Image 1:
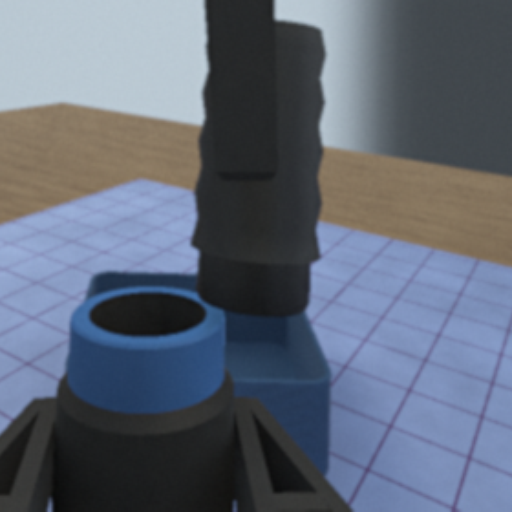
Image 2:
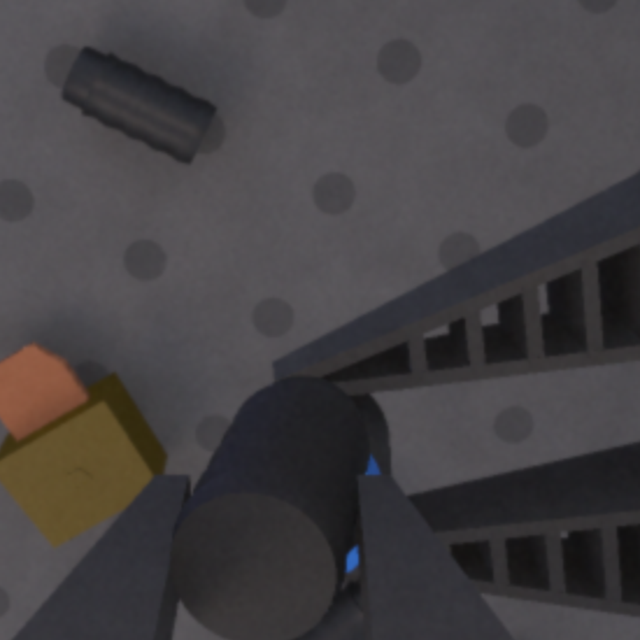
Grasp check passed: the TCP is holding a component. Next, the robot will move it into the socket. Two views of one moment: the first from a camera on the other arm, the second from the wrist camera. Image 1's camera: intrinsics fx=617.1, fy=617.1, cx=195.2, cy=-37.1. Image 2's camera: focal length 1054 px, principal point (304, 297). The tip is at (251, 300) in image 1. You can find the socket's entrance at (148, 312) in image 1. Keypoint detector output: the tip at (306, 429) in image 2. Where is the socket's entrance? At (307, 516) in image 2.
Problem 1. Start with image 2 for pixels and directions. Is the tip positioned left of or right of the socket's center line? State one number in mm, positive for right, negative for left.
-1.6
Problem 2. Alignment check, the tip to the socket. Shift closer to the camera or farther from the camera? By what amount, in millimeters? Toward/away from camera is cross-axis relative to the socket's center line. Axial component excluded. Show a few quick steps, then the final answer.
Image 2: tip at (306, 429), socket at (307, 516)
Image 1: tip at (251, 300), socket at (148, 312)
Let g be the gap along the axis, d the offset away from image 2's camera, and s the offset to the right in image 2
s ≈ -1.6 mm
In image 2 it looks -12.3 mm out along the axis: 0.5 g + 0.86 d + 0.01 s = -12.3
In image 1 it looks 1.4 mm out along the axis: 0.94 g + 0.08 d - 0.33 s = 1.4
Solving: g = 2.3 mm, d = -15.6 mm
=> farther, 15.6 mm
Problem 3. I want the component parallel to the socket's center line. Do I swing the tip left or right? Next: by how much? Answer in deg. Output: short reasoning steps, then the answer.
Tip at (306, 429)
30 mm back along its center line: (269, 524)
If it were straight, that would be at (293, 539)
The difference has a component of 24.6 px left
At about 8.5 px/mm, that's 24.6 / 8.5 = 2.9 mm
Its tail end leans asin(2.9 / 30) = 6° that way, so its tip points right
=> left, 6°
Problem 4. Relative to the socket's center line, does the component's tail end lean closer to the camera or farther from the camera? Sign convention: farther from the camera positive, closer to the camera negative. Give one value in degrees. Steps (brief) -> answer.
Tip at (306, 429)
30 mm back along its center line: (269, 524)
If it were straight, that would be at (293, 539)
The difference has a component of 11.7 px closer to the camera
At about 7.46 px/mm, that's 11.7 / 7.46 = 1.6 mm
Its tail end leans asin(1.6 / 30) = 3° that way, so its tip points farther from the camera
=> -3
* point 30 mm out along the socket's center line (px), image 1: (152, 108)
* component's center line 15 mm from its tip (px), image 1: (257, 194)
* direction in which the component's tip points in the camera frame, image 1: [-0.08, 0.96, -0.25]
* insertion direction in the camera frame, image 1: [-0.01, 0.99, -0.17]
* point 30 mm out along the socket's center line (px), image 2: (295, 639)
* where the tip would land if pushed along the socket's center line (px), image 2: (306, 422)
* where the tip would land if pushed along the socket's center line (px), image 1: (252, 317)
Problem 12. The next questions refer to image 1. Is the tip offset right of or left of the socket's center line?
right
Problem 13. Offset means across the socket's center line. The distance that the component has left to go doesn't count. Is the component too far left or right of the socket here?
right
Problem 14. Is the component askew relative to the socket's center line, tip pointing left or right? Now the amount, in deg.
left, 4°
